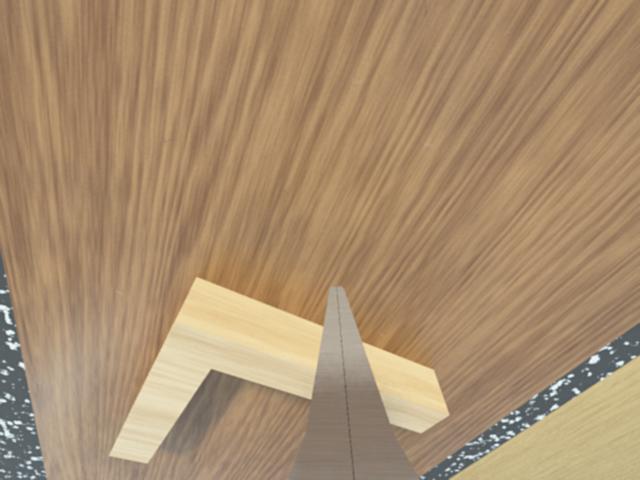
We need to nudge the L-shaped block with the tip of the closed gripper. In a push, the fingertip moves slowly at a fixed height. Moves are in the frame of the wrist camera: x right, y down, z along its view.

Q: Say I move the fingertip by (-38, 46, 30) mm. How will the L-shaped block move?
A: It slides along with almost no turn.

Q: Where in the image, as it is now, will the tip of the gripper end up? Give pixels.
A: (255, 374)
